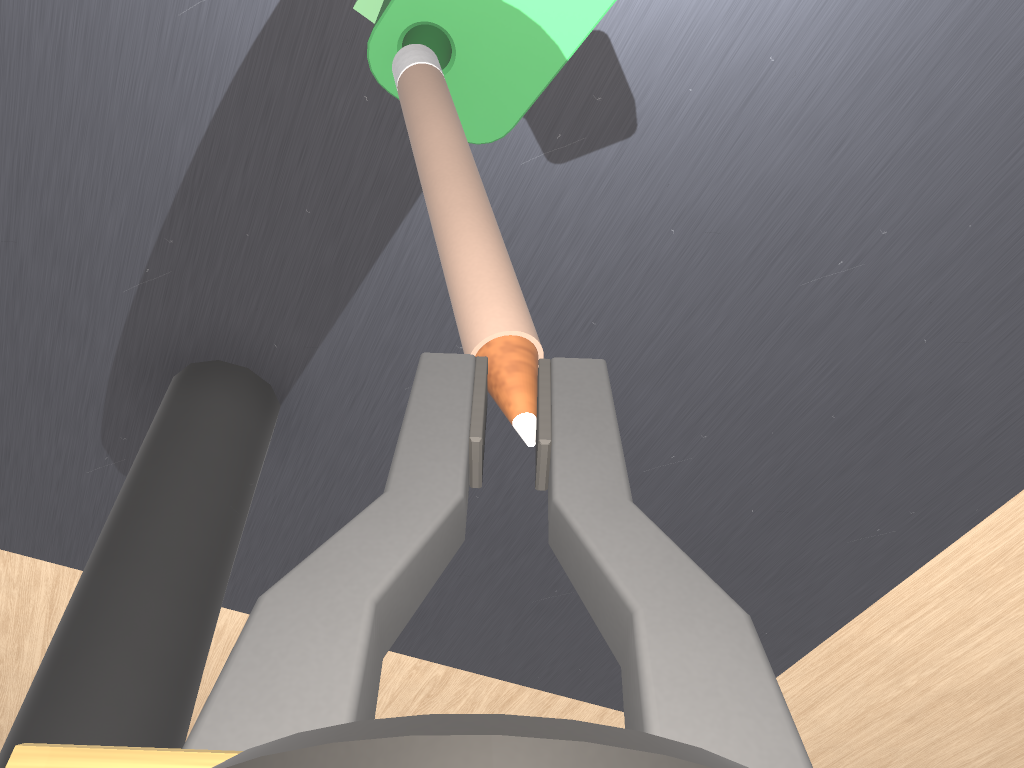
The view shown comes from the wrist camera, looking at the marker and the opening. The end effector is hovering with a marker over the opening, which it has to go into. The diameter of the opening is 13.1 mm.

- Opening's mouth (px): (426, 51)

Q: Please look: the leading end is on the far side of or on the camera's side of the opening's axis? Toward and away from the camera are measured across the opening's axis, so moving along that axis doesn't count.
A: Far side

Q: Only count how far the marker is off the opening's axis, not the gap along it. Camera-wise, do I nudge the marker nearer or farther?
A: nearer

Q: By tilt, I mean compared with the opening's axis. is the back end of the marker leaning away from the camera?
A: no
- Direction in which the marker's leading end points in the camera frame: [-0.20, -0.65, 0.73]
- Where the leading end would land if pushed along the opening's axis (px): (416, 61)
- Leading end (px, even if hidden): (415, 66)
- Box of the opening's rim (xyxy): [401, 26, 451, 76]
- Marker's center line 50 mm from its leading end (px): (442, 154)
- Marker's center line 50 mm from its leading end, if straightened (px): (390, 158)

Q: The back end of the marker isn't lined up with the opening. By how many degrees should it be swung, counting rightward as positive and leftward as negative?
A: -12°

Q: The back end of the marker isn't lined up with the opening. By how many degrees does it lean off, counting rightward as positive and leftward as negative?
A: +12°
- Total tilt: 13°
